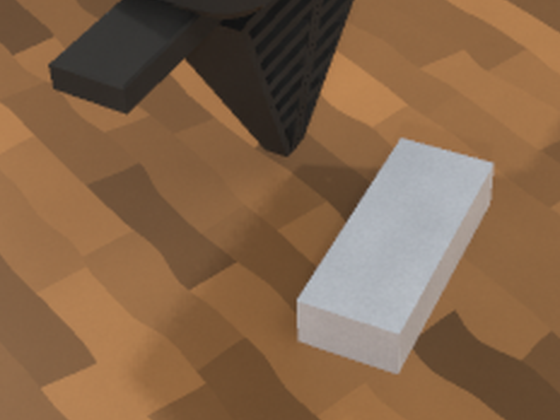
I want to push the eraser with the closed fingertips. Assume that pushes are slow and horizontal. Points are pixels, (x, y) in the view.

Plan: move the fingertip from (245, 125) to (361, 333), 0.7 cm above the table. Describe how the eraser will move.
It slides, and turns counterclockwise by about 25° (seen from above).
